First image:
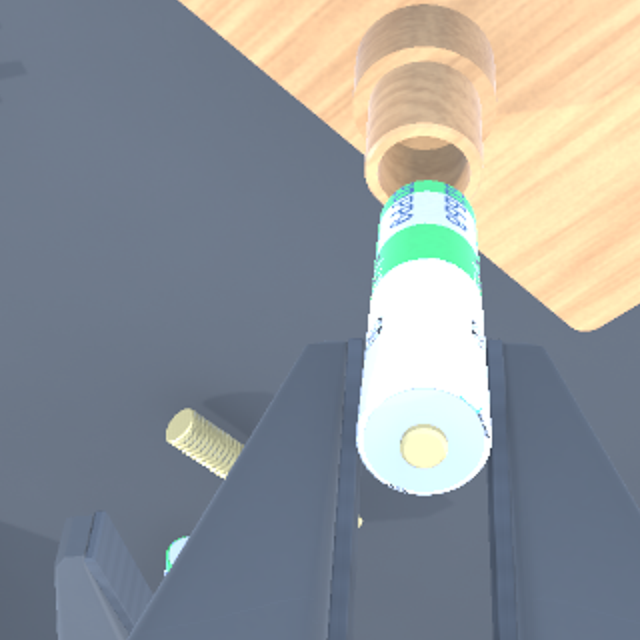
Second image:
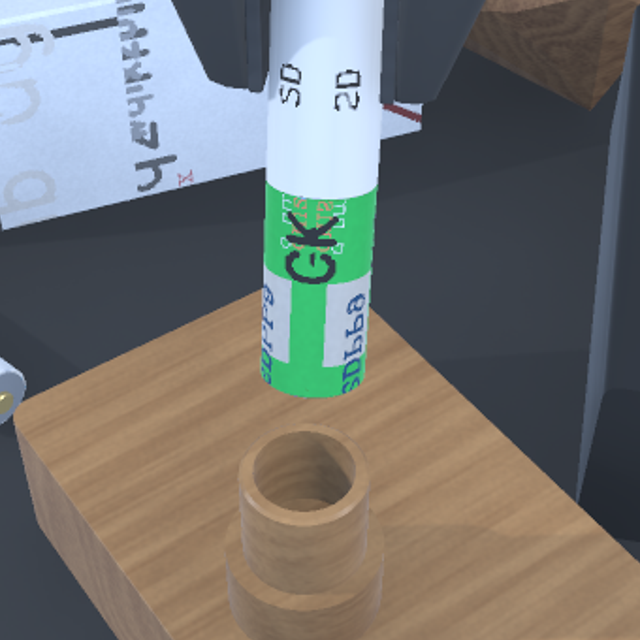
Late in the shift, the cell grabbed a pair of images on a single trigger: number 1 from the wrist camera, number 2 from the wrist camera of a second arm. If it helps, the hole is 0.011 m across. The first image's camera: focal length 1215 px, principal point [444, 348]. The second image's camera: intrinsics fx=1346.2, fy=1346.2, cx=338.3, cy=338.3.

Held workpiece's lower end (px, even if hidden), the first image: [427, 224]
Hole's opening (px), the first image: [424, 174]
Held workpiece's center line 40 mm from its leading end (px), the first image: [424, 414]
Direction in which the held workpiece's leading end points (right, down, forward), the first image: [0.00, -0.47, 0.88]
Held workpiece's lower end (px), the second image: [312, 375]
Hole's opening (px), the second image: [304, 470]
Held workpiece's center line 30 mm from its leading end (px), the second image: [326, 86]
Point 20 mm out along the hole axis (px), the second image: [303, 337]
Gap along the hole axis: 1.21 cm
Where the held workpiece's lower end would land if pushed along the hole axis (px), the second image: [312, 452]
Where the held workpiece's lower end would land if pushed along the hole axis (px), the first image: [428, 156]

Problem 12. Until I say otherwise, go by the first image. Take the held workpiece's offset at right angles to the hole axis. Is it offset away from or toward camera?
Toward

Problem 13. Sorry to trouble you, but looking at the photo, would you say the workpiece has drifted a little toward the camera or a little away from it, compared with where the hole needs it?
toward

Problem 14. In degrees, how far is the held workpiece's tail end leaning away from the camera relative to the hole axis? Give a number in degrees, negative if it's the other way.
-18

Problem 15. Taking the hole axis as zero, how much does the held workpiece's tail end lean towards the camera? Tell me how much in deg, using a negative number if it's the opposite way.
18

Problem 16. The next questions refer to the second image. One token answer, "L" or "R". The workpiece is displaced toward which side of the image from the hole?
R
